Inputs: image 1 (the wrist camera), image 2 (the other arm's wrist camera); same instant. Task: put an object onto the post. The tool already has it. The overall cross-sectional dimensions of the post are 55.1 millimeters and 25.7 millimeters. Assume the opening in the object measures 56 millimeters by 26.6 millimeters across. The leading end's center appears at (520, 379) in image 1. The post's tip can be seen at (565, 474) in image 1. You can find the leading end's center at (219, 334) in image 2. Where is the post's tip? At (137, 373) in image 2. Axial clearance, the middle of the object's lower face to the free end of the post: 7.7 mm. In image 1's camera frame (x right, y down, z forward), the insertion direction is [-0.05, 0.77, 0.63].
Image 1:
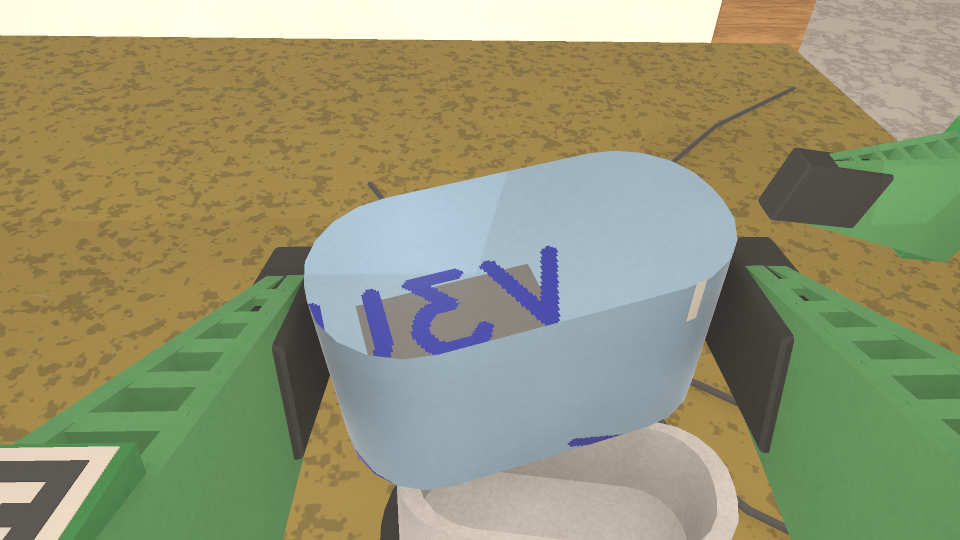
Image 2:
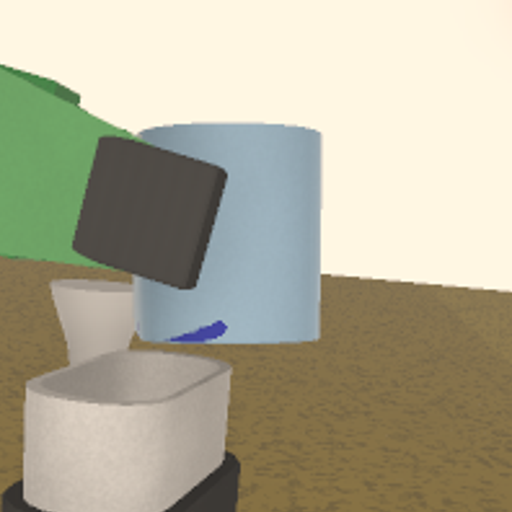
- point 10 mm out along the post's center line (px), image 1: (573, 437)
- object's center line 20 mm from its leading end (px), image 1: (522, 302)
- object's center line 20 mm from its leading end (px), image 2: (218, 222)
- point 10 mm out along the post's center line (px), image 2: (140, 318)
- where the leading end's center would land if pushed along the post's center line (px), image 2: (215, 375)
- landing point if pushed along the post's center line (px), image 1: (516, 408)
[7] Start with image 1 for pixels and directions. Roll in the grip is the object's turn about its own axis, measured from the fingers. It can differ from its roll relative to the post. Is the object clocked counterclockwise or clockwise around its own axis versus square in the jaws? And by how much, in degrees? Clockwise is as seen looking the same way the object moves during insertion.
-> 17.5° counterclockwise
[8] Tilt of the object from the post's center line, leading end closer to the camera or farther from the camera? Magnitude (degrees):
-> 6.7° farther
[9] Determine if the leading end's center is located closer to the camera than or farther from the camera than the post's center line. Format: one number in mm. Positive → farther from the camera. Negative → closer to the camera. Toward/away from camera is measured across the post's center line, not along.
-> 11.4
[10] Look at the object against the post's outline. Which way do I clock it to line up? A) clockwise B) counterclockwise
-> A
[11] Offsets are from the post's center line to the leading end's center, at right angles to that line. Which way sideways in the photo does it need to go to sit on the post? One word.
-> right
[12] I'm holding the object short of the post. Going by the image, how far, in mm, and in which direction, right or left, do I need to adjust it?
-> 9.9 mm, right
